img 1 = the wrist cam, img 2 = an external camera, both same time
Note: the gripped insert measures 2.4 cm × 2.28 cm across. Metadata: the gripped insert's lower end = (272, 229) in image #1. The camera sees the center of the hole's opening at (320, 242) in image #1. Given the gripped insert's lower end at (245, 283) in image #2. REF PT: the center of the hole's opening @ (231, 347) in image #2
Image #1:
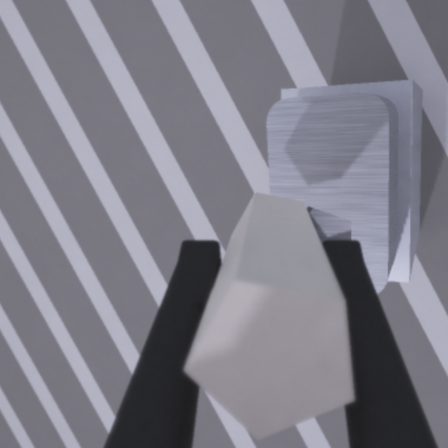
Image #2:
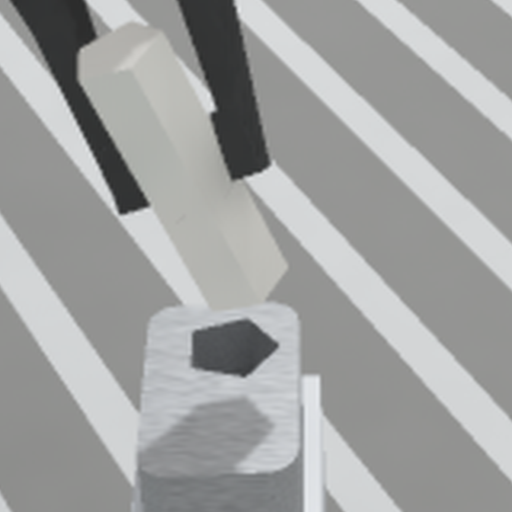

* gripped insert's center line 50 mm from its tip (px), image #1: (273, 285)
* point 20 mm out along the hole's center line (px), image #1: (306, 257)
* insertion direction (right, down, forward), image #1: [0.34, -0.22, 0.91]
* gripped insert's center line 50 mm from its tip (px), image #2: (167, 142)
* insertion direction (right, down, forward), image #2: [-0.01, 0.80, 0.60]
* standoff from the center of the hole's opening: 33.1 mm
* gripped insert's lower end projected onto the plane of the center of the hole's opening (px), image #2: (252, 375)
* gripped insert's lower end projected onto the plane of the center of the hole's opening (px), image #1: (303, 208)
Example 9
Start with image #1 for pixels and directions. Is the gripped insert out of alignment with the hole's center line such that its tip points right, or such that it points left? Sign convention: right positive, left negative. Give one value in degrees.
-20
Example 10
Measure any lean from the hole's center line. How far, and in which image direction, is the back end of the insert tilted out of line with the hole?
20° to the right
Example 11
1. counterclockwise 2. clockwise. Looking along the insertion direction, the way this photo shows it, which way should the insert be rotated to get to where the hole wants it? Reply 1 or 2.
2
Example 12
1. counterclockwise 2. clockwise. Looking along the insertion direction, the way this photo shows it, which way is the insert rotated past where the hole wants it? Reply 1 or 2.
1
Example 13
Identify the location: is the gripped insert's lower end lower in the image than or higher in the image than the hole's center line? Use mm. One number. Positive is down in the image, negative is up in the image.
-12.3
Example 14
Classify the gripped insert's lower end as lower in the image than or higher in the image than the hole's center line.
higher
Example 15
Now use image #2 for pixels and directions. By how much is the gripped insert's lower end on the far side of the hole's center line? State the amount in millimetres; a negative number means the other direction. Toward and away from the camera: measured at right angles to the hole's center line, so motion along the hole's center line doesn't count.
-13.0
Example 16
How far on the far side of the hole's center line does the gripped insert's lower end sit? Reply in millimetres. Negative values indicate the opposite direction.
-13.0
